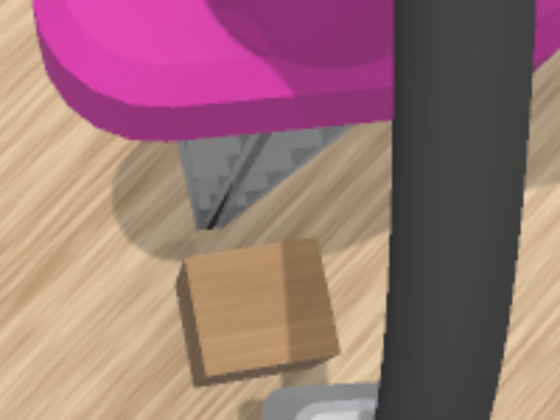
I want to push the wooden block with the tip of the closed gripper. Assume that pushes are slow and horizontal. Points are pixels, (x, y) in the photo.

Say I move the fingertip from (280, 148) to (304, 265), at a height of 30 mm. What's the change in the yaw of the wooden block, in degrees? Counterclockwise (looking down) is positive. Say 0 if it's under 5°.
-14
